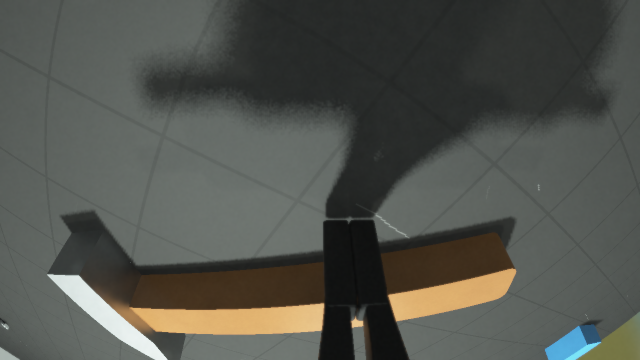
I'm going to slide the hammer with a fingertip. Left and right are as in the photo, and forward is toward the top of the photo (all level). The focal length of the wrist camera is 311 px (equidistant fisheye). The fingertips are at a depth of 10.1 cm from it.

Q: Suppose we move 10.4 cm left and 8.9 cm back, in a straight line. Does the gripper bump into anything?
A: Yes.

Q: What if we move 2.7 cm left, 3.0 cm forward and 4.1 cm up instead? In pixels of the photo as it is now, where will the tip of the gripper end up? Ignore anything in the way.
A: (218, 278)

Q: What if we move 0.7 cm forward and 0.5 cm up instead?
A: (350, 223)
